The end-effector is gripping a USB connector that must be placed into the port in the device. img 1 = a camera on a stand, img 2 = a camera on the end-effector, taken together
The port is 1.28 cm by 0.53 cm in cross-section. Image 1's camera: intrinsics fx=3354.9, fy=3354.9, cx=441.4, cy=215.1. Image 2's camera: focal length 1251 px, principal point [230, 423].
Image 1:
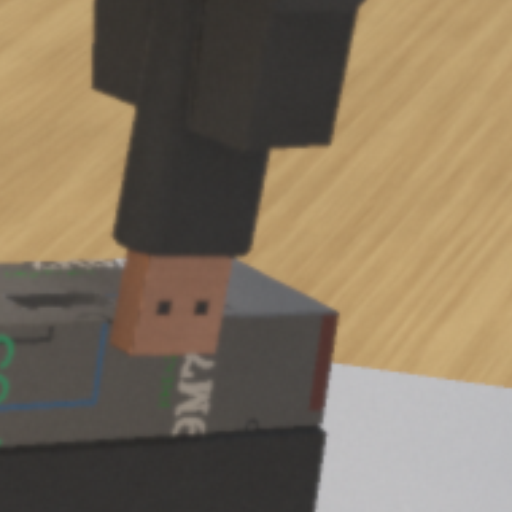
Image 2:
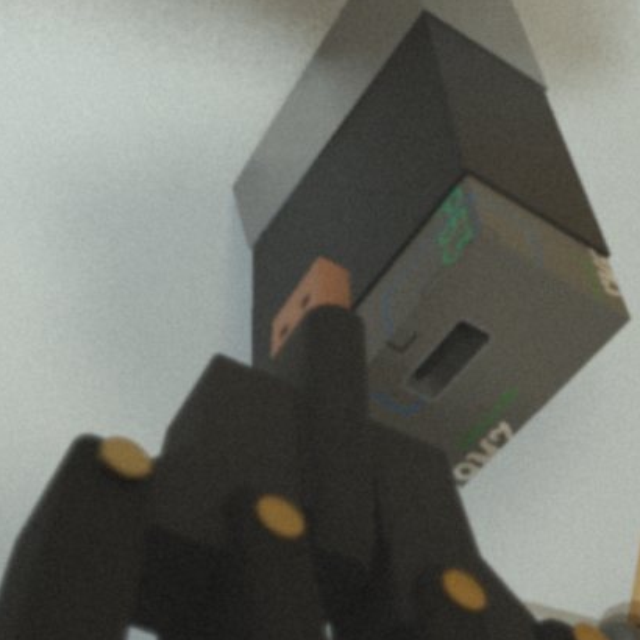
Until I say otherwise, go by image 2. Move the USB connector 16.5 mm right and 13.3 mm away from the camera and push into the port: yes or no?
No. Tilt the USB connector's back end 2.3° right, pivoting on its tip. Roll it 3.6° clockwise, as seen from its back end. Then make that move, and guide it straight in.
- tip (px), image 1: [162, 349]
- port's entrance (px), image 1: [60, 300]
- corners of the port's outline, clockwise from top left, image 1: [1, 295], [95, 292], [117, 305], [24, 308]
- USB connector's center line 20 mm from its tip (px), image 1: [194, 180]
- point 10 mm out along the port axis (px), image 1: [70, 218]
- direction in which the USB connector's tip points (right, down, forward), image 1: [-0.20, 0.96, 0.20]
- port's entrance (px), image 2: [447, 360]
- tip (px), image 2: [310, 296]
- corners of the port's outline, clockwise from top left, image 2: [461, 318], [493, 335], [433, 400], [402, 384]
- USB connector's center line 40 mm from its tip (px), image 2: [308, 522]
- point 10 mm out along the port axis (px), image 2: [456, 407]
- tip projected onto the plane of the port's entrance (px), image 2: [310, 294]
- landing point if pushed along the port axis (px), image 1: [161, 353]
